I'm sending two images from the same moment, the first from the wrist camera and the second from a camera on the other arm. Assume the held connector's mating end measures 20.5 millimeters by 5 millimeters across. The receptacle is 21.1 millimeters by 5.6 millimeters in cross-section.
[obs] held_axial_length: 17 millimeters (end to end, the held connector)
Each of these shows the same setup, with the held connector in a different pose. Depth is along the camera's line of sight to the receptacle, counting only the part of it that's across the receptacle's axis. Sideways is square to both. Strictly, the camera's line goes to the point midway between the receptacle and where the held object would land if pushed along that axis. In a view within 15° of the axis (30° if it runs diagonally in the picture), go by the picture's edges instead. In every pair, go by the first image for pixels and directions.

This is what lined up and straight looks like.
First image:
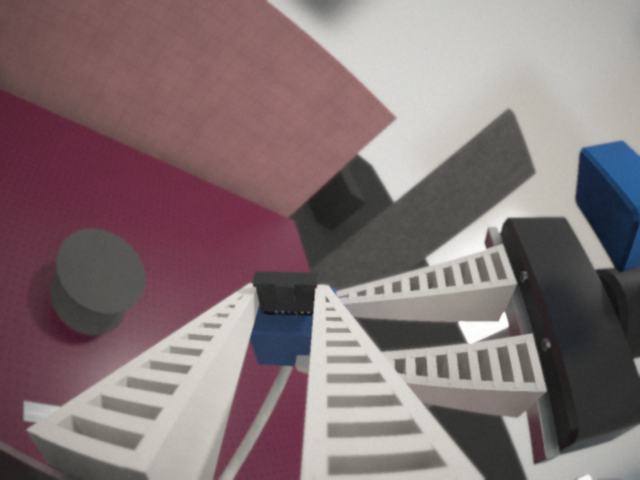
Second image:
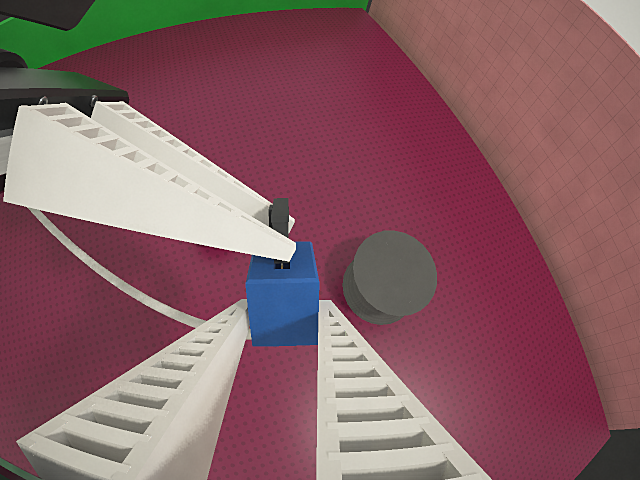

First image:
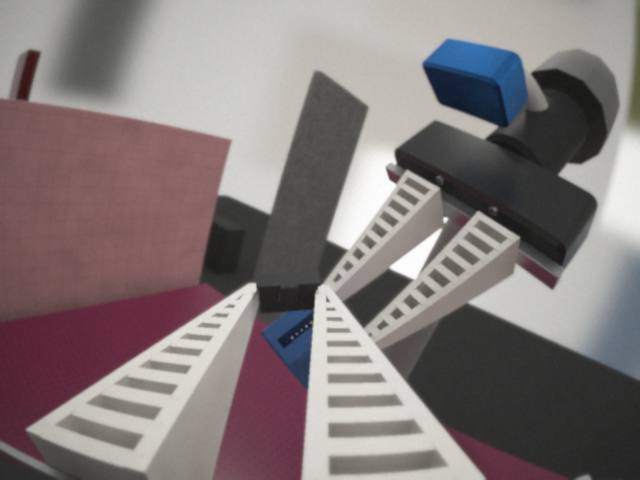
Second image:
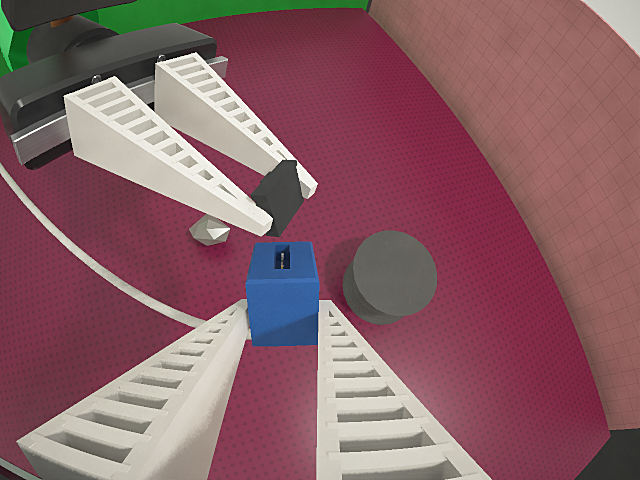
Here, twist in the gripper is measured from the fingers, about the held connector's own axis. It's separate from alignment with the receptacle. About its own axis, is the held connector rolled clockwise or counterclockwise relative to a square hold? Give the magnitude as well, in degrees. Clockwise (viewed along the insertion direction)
Counterclockwise, 11°

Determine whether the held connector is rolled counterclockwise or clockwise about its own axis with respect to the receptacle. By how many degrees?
Clockwise, 28°

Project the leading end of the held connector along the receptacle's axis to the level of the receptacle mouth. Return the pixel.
[298, 325]

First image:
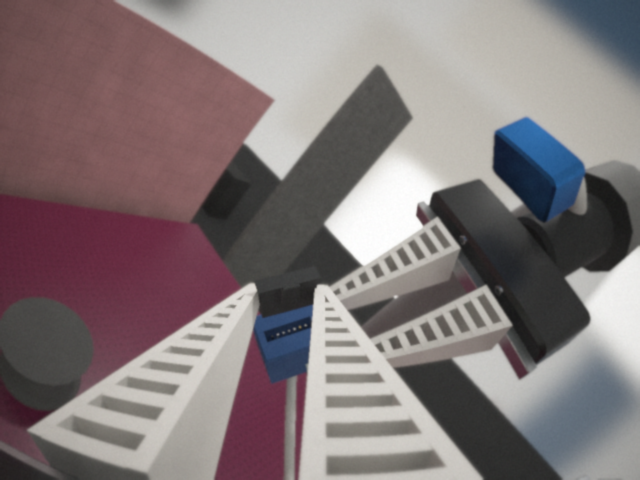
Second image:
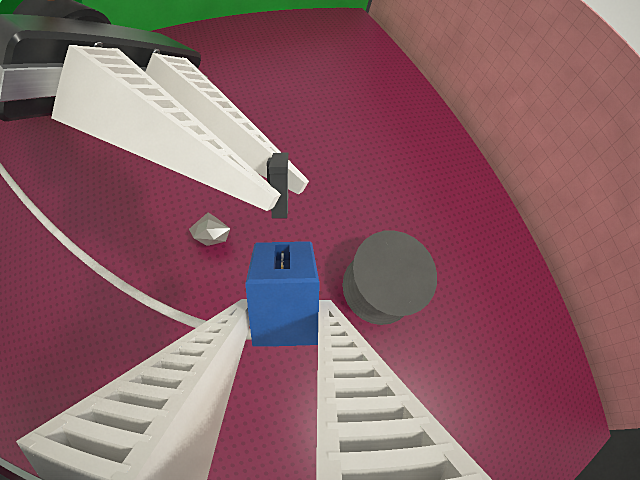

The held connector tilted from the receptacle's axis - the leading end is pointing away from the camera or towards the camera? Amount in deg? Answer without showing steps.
Towards, 1°

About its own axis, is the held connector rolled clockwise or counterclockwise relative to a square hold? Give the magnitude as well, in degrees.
Counterclockwise, 23°

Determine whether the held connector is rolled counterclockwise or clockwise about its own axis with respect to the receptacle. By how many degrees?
Clockwise, 1°

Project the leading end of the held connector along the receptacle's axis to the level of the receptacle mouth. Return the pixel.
[288, 329]

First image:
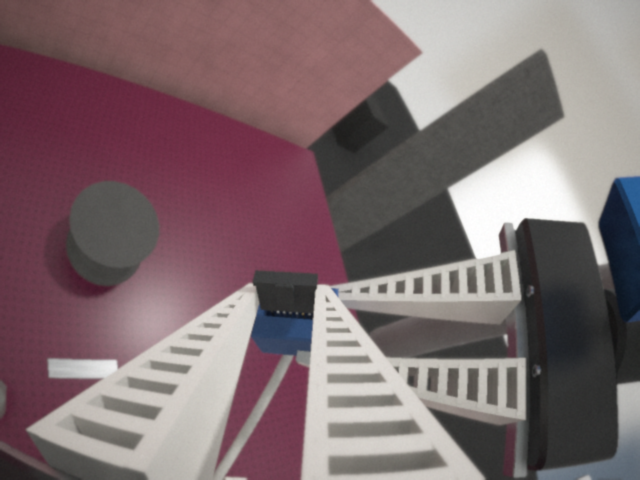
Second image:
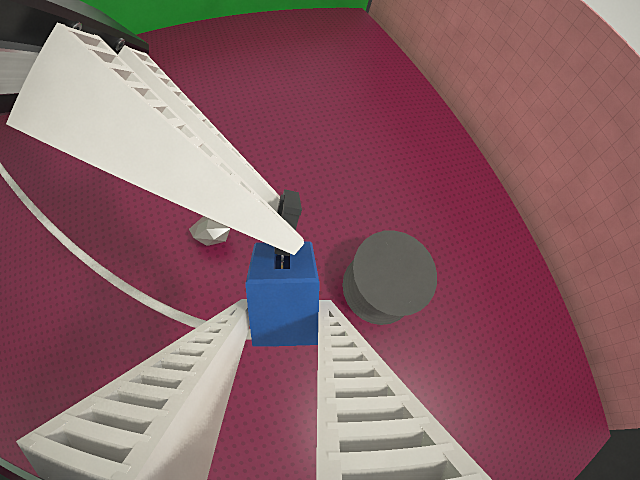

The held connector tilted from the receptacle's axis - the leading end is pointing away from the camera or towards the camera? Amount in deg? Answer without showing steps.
Towards, 13°

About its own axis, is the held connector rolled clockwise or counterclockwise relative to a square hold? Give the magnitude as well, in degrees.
Clockwise, 3°

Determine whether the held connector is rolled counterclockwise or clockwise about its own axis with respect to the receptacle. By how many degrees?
Counterclockwise, 1°

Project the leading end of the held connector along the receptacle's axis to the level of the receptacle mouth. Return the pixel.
[289, 311]

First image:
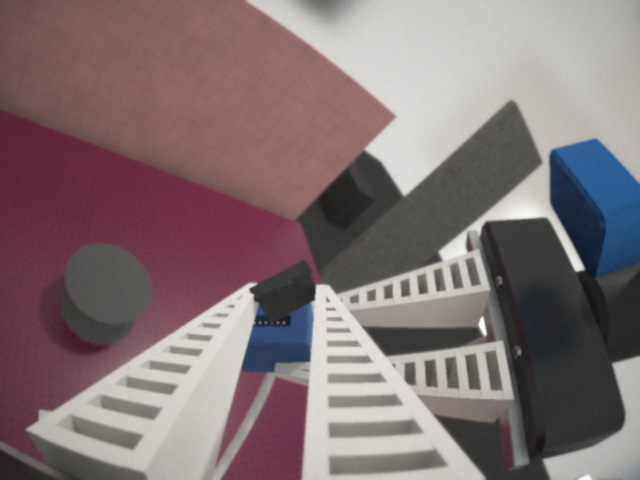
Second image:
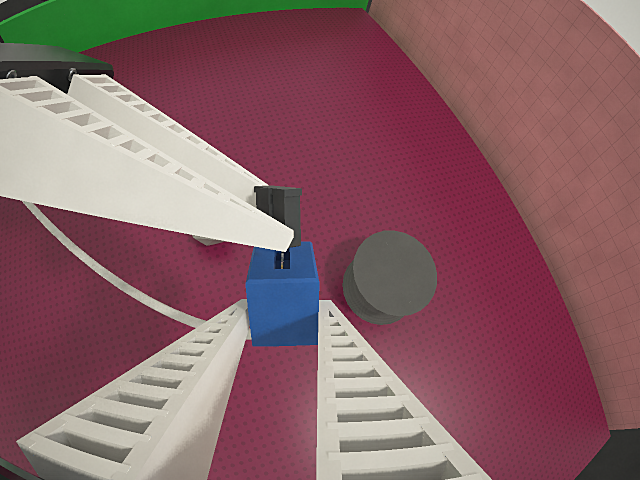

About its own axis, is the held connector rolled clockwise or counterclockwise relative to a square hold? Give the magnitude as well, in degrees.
Counterclockwise, 28°

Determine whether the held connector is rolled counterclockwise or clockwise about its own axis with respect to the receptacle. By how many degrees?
Counterclockwise, 28°

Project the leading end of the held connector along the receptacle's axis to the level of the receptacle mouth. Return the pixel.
[296, 322]

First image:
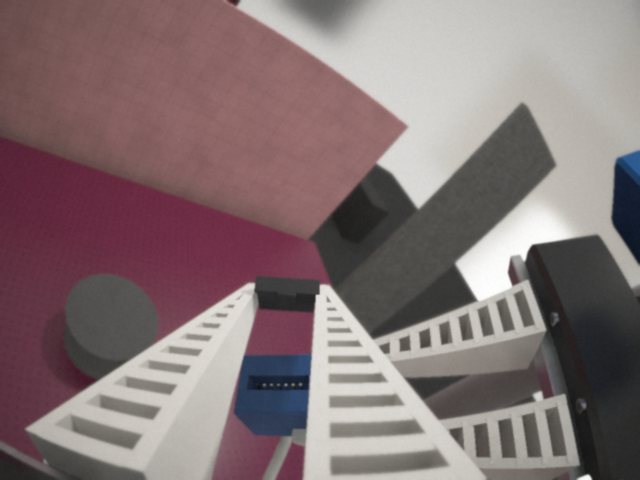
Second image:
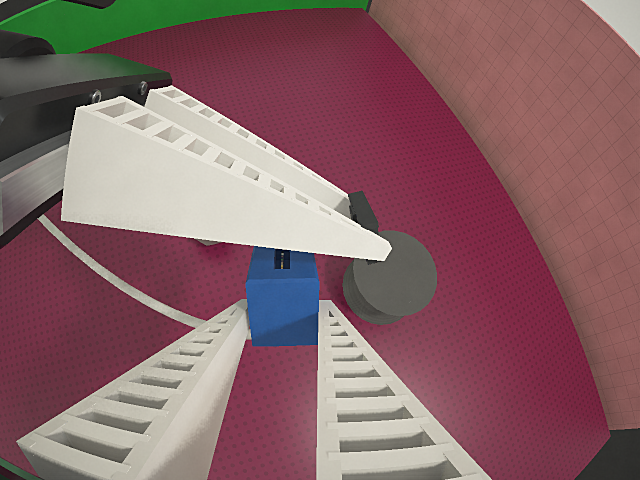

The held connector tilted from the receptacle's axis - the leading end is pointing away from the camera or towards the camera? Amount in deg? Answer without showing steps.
Away, 18°

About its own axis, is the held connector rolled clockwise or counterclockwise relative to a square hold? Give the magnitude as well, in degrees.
0°

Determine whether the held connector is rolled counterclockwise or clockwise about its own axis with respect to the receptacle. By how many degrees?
0°

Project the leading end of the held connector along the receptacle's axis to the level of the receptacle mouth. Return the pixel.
[288, 310]
